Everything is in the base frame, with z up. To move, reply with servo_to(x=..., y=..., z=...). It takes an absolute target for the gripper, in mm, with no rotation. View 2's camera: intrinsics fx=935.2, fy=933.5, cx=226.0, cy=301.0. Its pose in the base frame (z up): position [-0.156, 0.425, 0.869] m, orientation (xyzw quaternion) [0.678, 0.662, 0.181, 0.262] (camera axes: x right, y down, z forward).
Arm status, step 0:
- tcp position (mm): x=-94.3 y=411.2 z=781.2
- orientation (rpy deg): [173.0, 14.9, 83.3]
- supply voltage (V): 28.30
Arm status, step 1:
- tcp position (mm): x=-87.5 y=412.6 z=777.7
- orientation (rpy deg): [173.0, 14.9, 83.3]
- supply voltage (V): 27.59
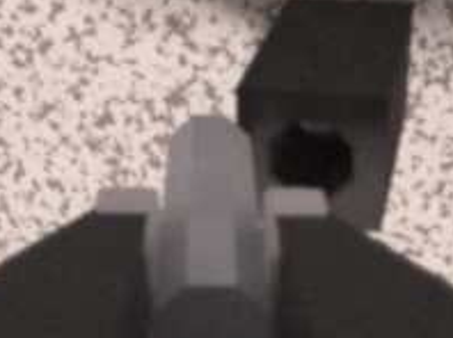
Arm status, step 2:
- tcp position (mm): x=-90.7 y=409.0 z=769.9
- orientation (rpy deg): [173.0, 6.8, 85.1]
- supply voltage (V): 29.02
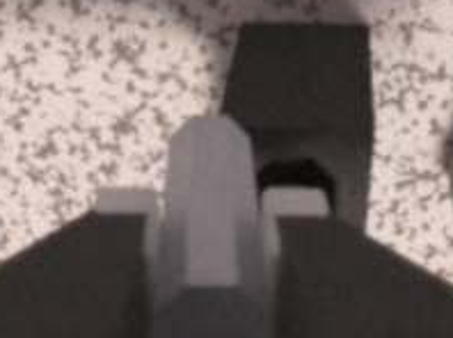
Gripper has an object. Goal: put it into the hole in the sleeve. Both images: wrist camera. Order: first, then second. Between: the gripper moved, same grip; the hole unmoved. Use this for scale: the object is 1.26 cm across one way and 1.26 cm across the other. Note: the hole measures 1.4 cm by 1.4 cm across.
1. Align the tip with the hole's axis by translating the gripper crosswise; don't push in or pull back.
servo_to(x=-80.9, y=421.9, z=769.9)

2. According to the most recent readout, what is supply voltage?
29.02 V

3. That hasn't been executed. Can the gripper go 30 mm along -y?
servo_to(x=-90.7, y=379.0, z=769.9)

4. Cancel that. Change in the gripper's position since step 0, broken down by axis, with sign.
x=3.6 y=-2.2 z=-11.3
